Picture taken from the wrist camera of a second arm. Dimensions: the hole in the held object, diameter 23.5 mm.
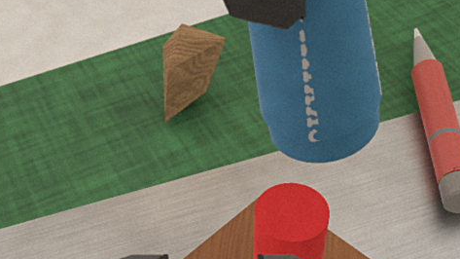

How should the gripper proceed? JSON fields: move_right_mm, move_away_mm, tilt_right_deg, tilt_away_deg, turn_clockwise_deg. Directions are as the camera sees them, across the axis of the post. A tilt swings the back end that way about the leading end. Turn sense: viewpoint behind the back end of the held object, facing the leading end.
{"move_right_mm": -5.8, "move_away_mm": -4.2, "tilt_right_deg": 12, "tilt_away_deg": 2, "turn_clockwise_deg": 0}
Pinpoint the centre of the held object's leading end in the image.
(323, 122)
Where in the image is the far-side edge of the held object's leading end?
(327, 84)
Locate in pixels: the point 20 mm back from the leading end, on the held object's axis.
(314, 60)
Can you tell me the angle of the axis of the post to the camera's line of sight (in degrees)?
39
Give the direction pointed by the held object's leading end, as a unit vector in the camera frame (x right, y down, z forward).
[0.20, 0.60, 0.78]
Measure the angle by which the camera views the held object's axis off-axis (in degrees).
45
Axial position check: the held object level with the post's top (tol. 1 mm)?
no
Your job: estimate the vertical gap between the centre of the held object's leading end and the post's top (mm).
31.7
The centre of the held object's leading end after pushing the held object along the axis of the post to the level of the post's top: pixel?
(313, 202)
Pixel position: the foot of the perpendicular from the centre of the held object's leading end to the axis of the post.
(299, 131)
